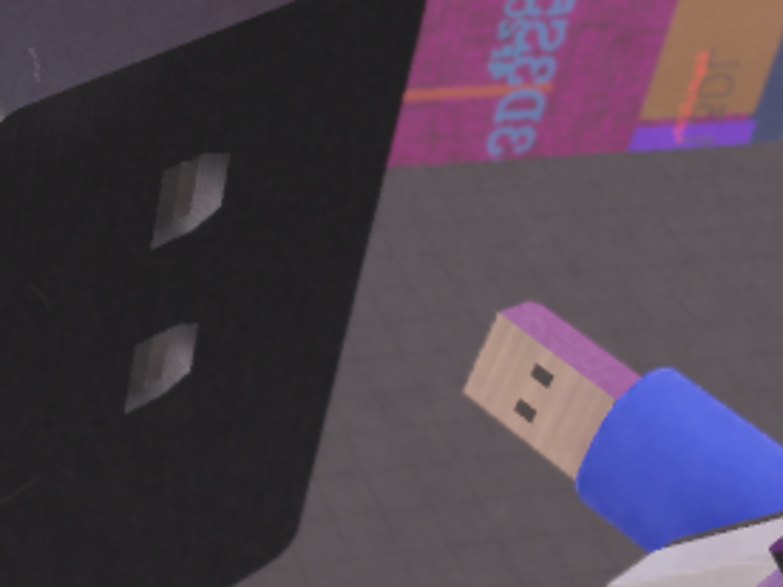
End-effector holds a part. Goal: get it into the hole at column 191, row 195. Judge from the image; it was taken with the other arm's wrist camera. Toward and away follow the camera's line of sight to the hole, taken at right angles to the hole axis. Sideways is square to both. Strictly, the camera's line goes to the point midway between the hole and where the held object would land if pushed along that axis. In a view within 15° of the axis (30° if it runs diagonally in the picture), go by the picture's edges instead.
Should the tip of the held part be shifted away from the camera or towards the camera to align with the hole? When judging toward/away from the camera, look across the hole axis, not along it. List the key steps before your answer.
Leading end at (503, 340), hole at (191, 195)
Gap along the axis ≈ 27.5 mm
Pushed straight in, it lands at (273, 163)
Its miss has a component of 45.0 px away from the camera
Scale that way ≈ 5.8 px/mm
Offset = 45.0 / 5.8 = 7.8 mm
So: Towards

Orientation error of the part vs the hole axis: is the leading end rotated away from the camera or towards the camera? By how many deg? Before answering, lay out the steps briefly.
If it were straight, the part would be seen about 68° from end-on
It's seen about 69° from end-on
Its rear end leans 69 - 68 = 1° away from the camera, so its leading end points towards the camera
So: Towards, 1°

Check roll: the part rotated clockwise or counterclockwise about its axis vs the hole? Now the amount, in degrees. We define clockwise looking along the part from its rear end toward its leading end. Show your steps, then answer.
Across its leading end, its midline runs from (486, 379) to (521, 301)
Matched to the hole, that would run from (492, 376) to (515, 304)
So it's rolled about 13° clockwise
So: Clockwise, 13°

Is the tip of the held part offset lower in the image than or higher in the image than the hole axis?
Higher
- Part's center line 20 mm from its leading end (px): (707, 495)
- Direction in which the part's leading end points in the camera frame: [-0.65, -0.48, 0.59]
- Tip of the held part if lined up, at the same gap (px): (422, 383)
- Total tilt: 1°
